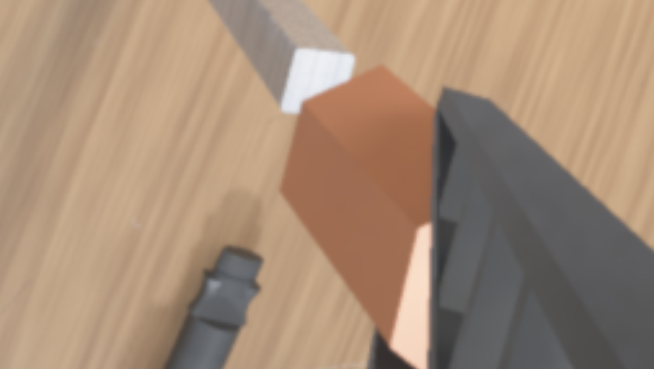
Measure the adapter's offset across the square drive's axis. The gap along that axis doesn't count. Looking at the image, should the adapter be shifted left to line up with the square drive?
No

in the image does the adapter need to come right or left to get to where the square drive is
right

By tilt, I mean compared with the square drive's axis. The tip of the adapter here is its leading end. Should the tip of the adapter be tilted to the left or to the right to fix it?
The tip should be tilted to the right.

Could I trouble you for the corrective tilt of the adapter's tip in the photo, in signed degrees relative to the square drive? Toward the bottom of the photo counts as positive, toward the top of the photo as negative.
-2.3°

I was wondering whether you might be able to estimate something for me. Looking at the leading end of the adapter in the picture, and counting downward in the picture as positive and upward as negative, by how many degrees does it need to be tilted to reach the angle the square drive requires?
-2.3°
